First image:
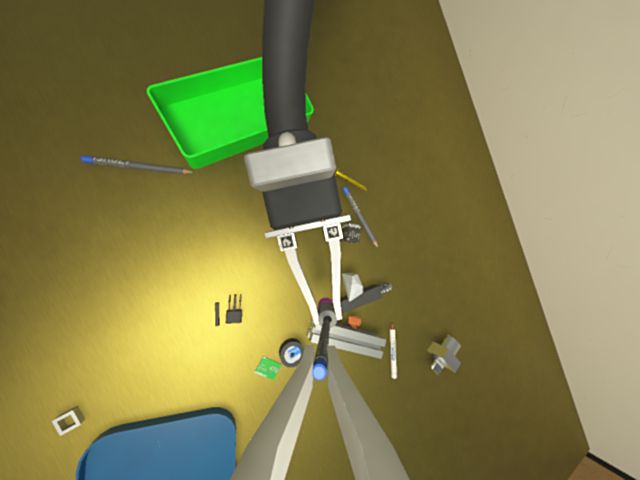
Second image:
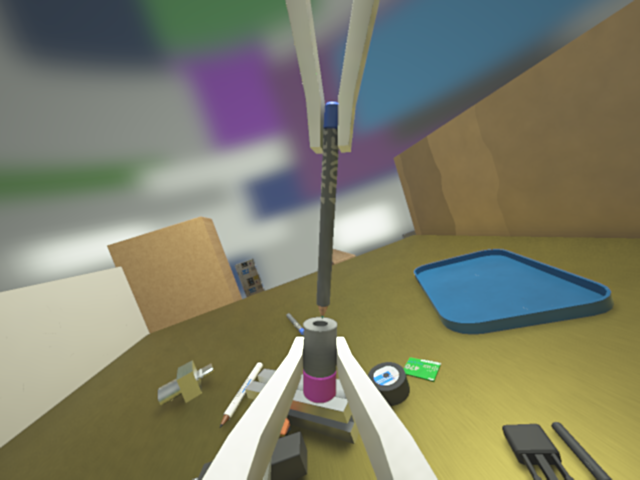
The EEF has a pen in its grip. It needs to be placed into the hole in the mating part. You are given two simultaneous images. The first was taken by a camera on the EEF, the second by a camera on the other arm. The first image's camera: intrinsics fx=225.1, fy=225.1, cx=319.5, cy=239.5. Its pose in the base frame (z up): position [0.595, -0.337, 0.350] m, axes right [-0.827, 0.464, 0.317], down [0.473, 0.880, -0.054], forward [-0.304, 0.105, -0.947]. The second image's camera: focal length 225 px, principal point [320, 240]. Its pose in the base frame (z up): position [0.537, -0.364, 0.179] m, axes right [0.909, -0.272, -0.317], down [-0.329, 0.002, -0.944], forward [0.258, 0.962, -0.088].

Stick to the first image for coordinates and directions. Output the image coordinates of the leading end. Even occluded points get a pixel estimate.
[326, 322]

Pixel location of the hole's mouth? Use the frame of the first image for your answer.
[327, 319]

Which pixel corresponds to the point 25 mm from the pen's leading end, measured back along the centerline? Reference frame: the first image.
[325, 328]

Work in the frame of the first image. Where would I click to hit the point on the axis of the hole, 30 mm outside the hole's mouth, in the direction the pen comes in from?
[329, 333]

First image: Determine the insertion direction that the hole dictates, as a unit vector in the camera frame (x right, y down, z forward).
[-0.02, -0.08, 1.00]

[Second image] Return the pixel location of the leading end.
[322, 318]

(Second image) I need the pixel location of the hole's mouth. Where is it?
[320, 323]

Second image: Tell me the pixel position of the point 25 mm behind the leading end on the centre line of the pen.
[324, 281]

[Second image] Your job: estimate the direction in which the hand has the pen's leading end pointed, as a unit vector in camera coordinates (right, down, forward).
[-0.04, 0.97, 0.24]

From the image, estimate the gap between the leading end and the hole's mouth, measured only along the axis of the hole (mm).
2.6

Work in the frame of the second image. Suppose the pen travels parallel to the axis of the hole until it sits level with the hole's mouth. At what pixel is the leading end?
[322, 322]

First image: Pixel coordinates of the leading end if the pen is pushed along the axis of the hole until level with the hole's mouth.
[326, 320]

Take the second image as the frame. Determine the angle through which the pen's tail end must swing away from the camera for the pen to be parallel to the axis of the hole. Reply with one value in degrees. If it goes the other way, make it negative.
12.8

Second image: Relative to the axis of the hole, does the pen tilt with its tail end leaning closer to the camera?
yes

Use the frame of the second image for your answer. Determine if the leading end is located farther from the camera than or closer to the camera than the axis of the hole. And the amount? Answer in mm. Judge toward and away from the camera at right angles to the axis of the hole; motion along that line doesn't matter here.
1.0 mm farther

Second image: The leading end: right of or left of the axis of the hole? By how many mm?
1.3 mm right

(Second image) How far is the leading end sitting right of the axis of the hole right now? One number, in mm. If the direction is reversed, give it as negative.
1.3
